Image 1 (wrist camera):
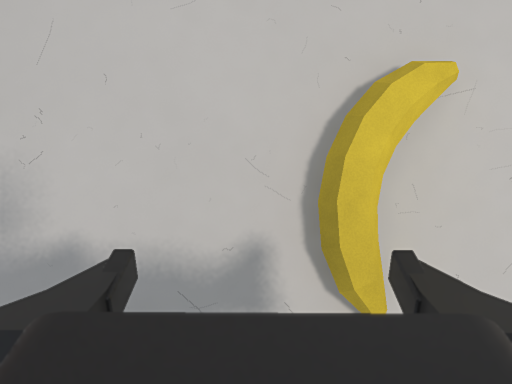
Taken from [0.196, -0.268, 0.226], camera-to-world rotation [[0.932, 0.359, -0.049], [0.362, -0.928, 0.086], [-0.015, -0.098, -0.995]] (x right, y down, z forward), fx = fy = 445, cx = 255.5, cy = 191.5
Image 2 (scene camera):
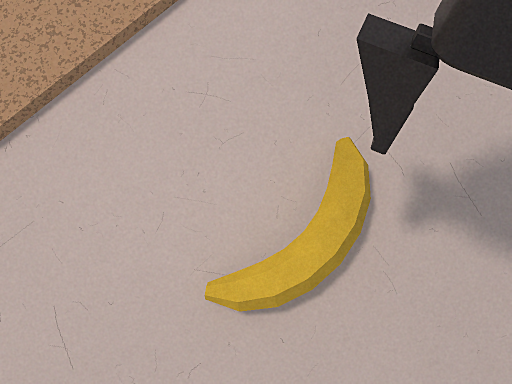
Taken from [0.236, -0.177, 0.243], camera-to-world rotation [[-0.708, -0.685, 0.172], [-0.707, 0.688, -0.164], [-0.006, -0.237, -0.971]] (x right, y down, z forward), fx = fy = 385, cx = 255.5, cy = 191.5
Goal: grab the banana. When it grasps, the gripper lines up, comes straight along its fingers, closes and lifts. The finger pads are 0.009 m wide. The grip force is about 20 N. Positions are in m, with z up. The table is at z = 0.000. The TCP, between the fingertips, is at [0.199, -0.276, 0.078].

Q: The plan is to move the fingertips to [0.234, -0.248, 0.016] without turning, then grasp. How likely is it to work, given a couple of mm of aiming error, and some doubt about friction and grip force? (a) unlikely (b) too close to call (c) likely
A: b
